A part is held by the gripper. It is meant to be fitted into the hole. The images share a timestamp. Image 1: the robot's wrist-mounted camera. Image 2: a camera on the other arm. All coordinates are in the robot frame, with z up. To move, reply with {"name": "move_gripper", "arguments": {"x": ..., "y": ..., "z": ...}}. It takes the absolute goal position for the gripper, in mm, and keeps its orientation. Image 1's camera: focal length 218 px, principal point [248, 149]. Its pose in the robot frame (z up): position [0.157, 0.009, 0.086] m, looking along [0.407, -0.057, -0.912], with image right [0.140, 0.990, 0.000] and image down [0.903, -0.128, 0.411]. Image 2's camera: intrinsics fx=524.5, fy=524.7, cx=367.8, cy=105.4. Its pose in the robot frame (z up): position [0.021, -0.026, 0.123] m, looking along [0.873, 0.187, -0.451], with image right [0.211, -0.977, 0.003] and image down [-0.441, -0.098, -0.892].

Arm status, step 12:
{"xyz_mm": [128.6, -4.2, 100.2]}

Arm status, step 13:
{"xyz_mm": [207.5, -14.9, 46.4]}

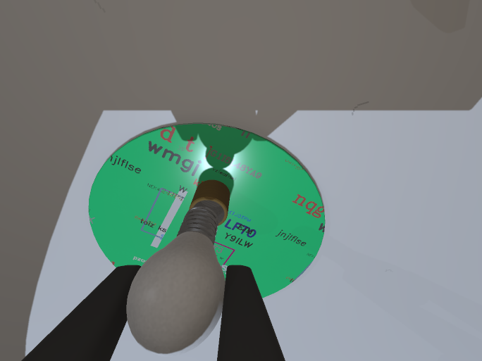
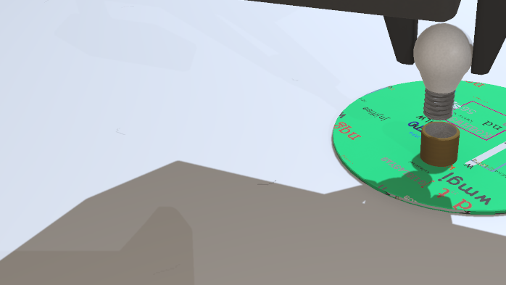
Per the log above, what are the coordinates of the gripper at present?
[207.5, -14.9, 46.4]
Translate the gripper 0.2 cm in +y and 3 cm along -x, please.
{"name": "move_gripper", "arguments": {"x": 177.5, "y": -12.9, "z": 46.4}}
